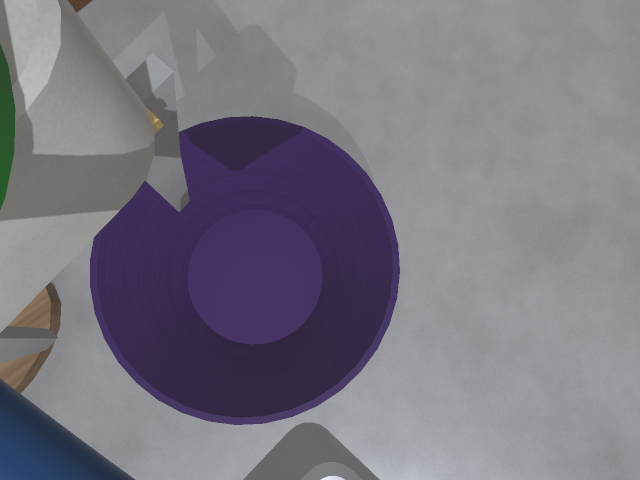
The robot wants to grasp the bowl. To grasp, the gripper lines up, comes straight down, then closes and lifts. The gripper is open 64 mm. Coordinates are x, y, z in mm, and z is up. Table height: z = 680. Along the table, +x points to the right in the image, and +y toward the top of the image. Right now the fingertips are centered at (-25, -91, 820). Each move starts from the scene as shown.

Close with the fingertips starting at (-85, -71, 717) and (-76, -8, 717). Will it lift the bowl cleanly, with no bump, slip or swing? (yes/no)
no

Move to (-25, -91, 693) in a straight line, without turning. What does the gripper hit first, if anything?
The bowl

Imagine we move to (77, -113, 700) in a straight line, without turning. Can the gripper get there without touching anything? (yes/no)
no

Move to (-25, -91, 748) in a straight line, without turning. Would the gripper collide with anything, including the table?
No.
